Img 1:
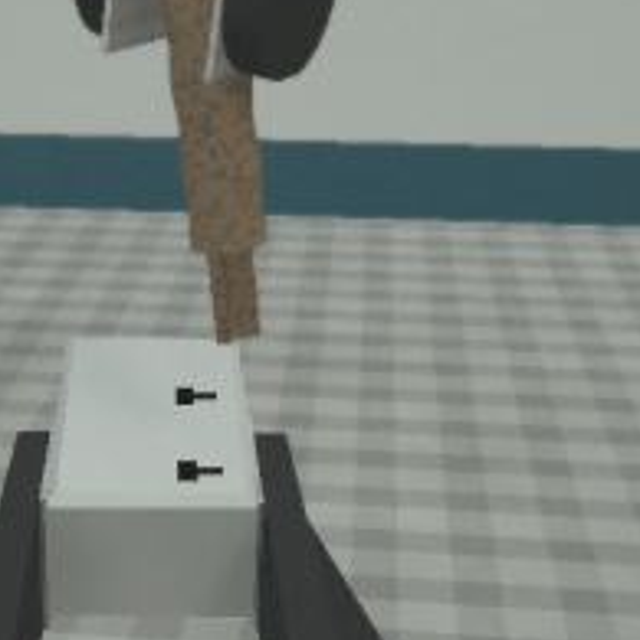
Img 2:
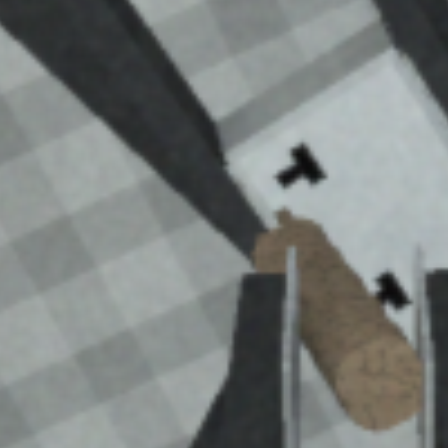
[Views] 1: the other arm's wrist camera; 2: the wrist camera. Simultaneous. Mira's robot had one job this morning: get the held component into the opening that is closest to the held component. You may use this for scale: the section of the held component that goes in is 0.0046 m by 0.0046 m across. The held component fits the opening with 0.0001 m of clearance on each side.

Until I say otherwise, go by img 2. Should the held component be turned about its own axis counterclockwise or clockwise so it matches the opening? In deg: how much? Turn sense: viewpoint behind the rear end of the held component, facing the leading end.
Unclear from this view: probably between 14 degrees clockwise and 15 degrees counterclockwise. A closer look or another angle would help.

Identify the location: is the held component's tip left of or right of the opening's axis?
left

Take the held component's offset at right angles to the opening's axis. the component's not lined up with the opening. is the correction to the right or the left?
to the right

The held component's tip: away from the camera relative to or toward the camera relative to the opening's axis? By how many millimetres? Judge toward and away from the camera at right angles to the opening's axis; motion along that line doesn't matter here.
1 mm away

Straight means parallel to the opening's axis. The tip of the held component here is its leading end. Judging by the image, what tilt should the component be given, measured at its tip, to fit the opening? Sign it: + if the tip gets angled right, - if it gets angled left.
7°

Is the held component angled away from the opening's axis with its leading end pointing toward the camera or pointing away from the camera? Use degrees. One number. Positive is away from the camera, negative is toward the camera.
+2

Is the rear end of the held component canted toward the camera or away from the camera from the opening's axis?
toward
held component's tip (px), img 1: [239, 335]
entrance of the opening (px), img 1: [200, 470]
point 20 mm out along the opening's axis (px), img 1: [204, 312]
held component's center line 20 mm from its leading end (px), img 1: [220, 161]
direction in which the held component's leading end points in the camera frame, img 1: [0.12, 0.89, 0.43]
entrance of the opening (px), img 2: [297, 171]
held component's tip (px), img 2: [276, 232]
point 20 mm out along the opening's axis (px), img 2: [311, 225]
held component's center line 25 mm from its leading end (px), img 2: [322, 298]
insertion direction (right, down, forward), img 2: [-0.12, -0.33, 0.94]
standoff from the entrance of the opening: 18 mm
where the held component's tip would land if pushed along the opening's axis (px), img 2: [266, 184]
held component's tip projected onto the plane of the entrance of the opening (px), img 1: [234, 473]
